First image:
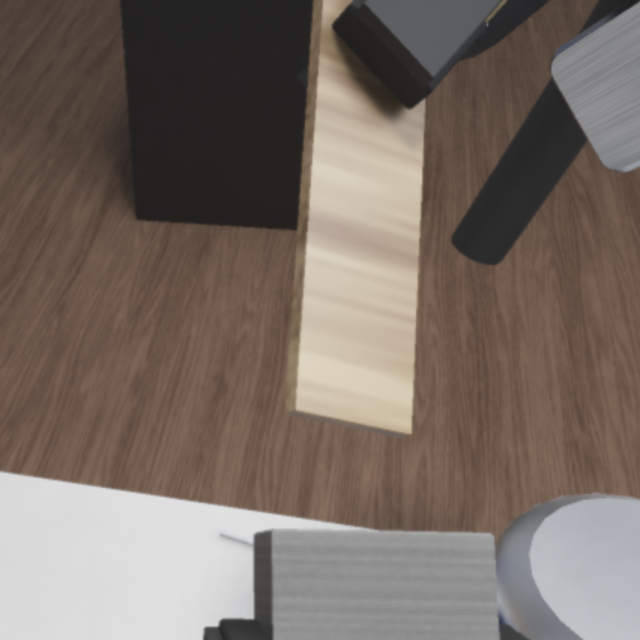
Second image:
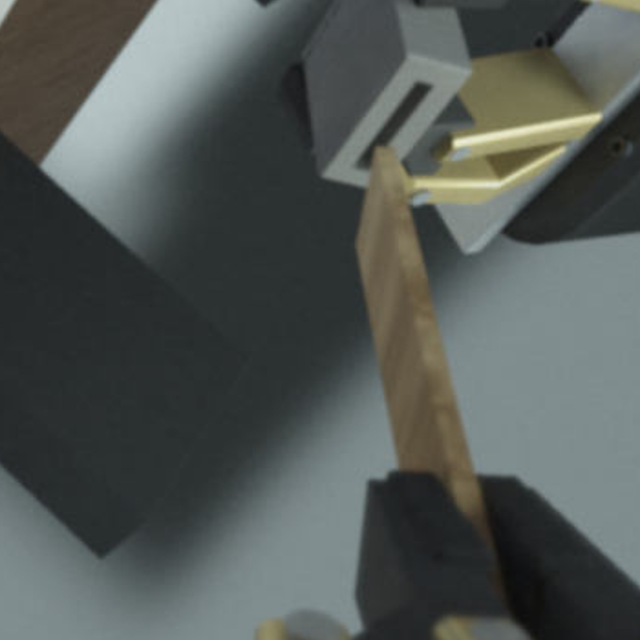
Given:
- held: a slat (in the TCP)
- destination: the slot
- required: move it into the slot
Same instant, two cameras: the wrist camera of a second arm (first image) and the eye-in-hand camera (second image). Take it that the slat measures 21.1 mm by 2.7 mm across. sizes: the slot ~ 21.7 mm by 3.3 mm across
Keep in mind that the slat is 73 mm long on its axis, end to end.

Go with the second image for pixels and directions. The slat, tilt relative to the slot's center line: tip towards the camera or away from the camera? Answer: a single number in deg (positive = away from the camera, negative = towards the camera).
5

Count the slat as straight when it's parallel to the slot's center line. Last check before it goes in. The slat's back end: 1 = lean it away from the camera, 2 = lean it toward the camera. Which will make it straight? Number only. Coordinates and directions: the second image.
1

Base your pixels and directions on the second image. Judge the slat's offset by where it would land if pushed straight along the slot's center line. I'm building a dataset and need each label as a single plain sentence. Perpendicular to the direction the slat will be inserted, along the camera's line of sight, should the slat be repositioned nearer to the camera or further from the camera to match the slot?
It should be repositioned further from the camera.

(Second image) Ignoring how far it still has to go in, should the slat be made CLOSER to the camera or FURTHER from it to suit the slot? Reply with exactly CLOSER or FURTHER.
FURTHER

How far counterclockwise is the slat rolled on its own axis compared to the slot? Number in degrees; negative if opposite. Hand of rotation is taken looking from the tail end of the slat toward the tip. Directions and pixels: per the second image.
20

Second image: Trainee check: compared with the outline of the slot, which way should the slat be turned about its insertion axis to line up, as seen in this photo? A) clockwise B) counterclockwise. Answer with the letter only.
A

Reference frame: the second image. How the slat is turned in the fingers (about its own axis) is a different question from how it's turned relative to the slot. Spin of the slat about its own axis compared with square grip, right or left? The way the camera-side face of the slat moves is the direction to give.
Left

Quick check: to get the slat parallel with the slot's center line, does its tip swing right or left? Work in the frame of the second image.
Right

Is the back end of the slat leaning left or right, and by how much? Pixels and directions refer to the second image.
Right, 2°

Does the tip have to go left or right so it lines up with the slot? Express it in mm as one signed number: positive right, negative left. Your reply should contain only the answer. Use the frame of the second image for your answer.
4.5

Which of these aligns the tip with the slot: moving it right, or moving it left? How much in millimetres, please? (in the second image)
Right, 4.5 mm
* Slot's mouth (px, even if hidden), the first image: (367, 532)
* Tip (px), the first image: (349, 425)
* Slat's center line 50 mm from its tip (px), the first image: (365, 124)
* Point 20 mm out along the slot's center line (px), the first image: (363, 394)
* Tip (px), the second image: (373, 196)
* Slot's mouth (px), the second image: (391, 128)
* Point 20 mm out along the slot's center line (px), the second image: (408, 219)
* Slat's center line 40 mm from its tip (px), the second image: (419, 409)
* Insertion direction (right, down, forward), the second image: [0.05, -0.79, 0.61]
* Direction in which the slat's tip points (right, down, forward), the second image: [0.05, -0.73, 0.68]
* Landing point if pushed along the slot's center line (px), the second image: (361, 122)
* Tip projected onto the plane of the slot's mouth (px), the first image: (352, 534)

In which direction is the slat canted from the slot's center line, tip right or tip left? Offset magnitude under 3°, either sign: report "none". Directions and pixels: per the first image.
Left

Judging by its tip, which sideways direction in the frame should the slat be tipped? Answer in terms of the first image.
Right
